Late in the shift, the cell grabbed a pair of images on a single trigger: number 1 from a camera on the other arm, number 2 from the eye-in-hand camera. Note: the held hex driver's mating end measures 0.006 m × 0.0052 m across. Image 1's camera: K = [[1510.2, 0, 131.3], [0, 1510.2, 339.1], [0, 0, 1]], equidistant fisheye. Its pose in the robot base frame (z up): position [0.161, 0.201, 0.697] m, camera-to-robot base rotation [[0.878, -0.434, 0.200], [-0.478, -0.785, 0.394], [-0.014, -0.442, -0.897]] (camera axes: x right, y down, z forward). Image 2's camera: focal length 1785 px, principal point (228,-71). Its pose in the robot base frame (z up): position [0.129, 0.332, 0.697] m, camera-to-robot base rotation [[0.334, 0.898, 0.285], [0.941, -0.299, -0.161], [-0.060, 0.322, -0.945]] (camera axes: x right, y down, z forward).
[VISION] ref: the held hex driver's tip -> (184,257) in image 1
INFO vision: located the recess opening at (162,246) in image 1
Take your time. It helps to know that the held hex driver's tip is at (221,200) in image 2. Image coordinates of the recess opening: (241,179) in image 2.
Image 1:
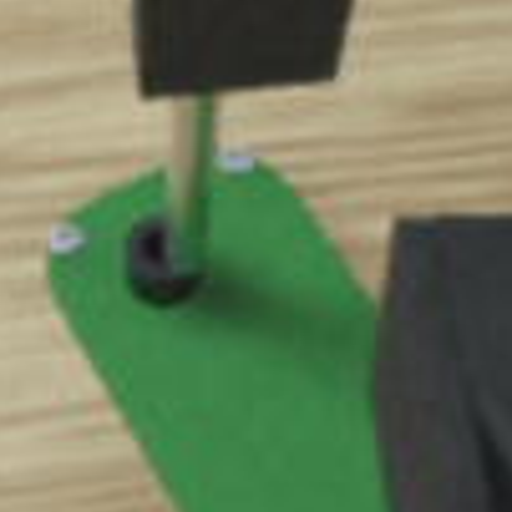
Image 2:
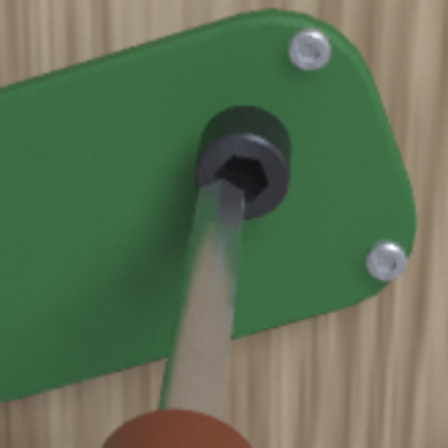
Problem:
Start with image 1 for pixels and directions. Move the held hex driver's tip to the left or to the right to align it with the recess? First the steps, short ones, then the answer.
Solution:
Leading end at (184,257), recess at (162,246)
Gap along the axis ≈ 0.2 mm
Pushed straight in, it lands at (184,258)
Its miss has a component of 22.1 px to the right
Scale that way ≈ 7.2 px/mm
Offset = 22.1 / 7.2 = 3.1 mm
Answer: left
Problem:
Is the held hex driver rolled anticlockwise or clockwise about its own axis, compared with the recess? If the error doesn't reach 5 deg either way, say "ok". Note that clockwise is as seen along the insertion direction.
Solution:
clockwise
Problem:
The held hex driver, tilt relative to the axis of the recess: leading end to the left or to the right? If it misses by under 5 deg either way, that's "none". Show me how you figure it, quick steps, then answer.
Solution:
Leading end at (184,257)
30 mm back along its center line: (194,137)
If it were straight, that would be at (188,136)
The difference has a component of 5.3 px to the right
At about 8.24 px/mm, that's 5.3 / 8.24 = 0.6 mm
Its rear end leans asin(0.6 / 30) = 1° that way, so its leading end points to the left
Answer: none
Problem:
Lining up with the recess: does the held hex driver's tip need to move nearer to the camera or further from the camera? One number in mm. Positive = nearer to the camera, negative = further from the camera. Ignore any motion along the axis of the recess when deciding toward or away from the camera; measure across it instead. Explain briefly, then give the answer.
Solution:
Image 1: leading end at (184,257), recess at (162,246)
Image 2: leading end at (221,200), recess at (241,179)
Let g be the gap along the axis, d the offset away from image 1's camera, and s the offset to the right in image 1
s ≈ 3.1 mm
In image 1 it looks -1.5 mm out along the axis: 0.5 g + 0.87 d - 0.01 s = -1.5
In image 2 it looks -2.0 mm across the axis (right is positive): 1.0 d - 0.09 s = -2.0
Solving: g = 0.1 mm, d = -1.7 mm
Answer: -1.7
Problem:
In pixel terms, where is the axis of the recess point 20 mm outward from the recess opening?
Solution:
(163,169)
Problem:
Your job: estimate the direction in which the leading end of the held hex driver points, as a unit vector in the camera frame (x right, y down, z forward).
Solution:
[-0.01, 0.44, 0.90]
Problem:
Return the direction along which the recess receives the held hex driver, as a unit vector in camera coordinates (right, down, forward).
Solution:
[0.01, 0.44, 0.90]
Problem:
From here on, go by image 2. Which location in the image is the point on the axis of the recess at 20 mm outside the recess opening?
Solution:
(231,266)
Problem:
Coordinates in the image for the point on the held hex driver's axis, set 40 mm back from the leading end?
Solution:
(190,407)
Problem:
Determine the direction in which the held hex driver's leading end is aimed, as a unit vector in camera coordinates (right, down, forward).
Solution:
[0.07, -0.34, 0.94]
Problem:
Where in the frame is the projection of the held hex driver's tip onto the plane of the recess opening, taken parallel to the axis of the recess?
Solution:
(221,199)
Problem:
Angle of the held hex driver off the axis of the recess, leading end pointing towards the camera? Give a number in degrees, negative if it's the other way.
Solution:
1
